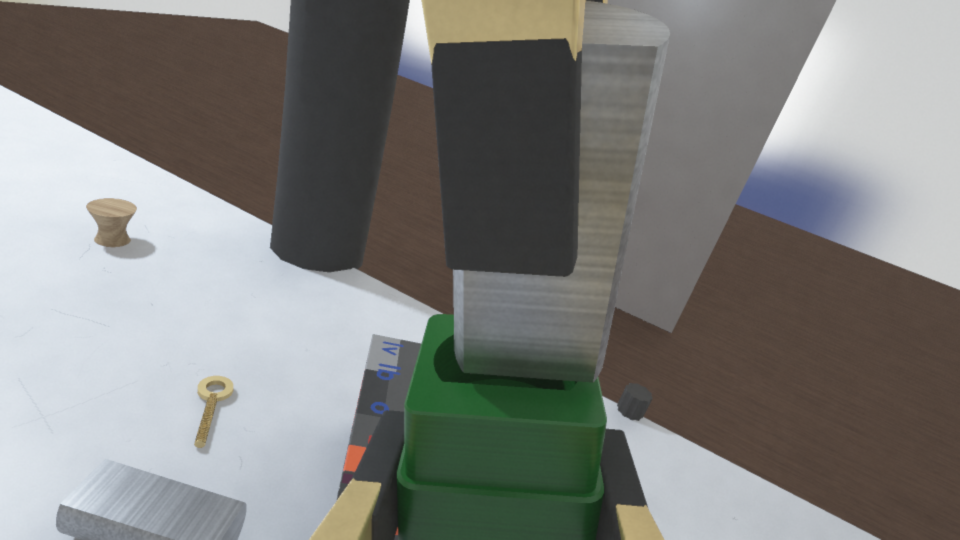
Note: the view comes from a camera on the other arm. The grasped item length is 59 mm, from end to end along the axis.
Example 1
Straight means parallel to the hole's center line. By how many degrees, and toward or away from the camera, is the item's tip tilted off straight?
13 degrees, away from the camera.
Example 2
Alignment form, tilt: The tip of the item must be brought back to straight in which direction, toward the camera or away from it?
The tip must be brought back 13° toward the camera.
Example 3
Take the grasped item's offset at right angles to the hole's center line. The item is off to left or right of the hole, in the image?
Right
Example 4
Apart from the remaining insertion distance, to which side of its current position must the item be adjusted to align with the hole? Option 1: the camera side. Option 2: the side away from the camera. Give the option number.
2
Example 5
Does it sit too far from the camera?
No.
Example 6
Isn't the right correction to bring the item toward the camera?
No
